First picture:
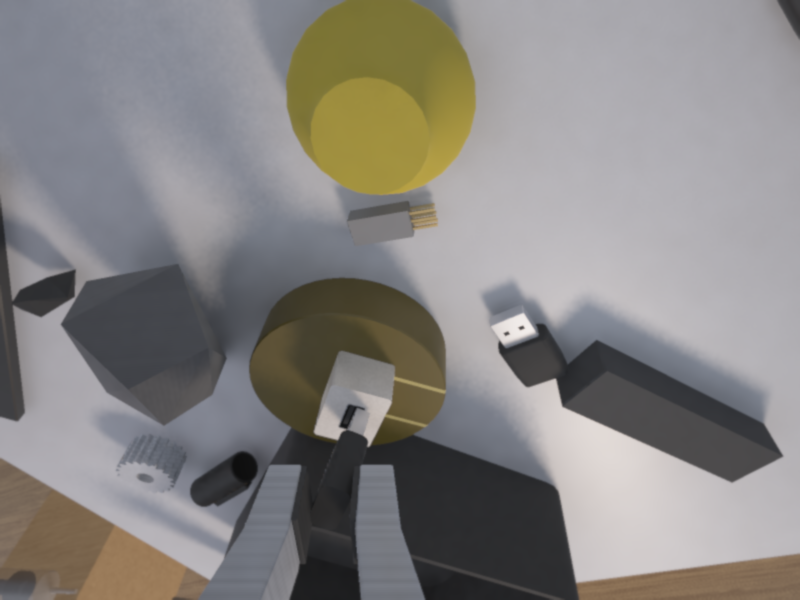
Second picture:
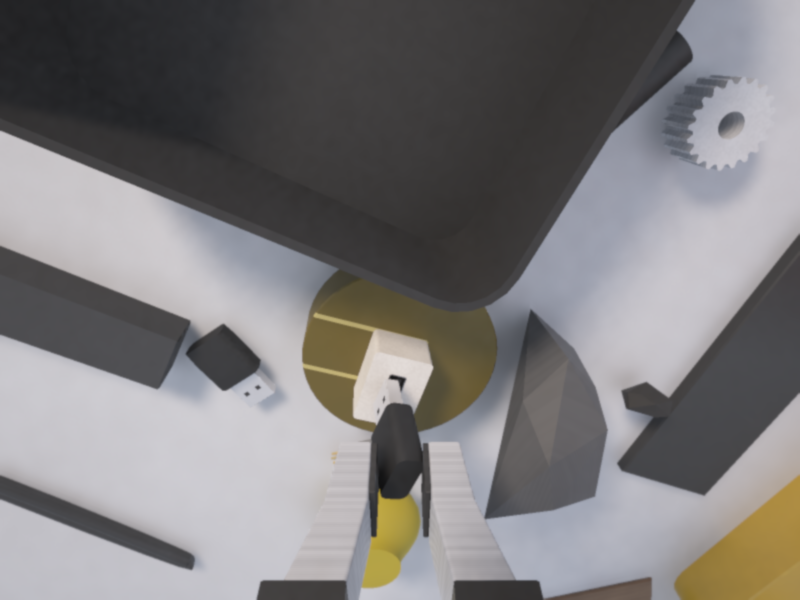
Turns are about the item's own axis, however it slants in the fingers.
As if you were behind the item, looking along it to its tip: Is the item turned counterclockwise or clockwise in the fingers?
Clockwise
